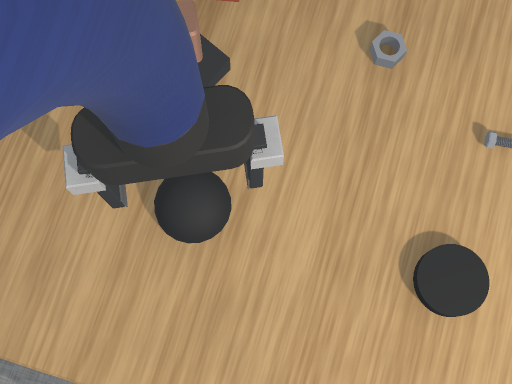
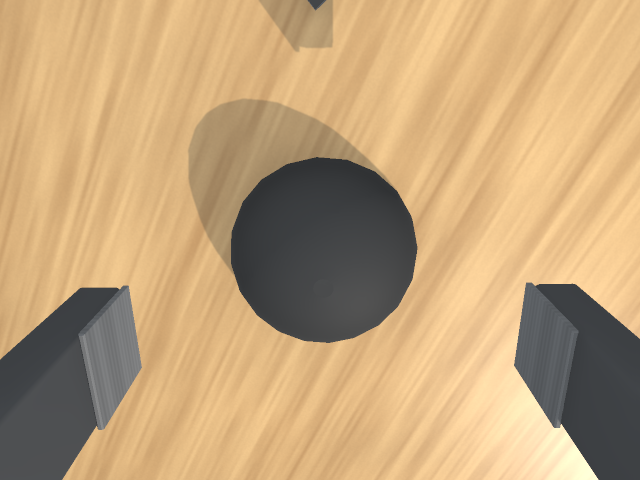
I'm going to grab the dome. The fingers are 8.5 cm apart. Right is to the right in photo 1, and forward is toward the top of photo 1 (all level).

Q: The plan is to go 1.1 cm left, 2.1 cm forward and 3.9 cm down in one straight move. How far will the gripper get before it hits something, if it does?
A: All the way
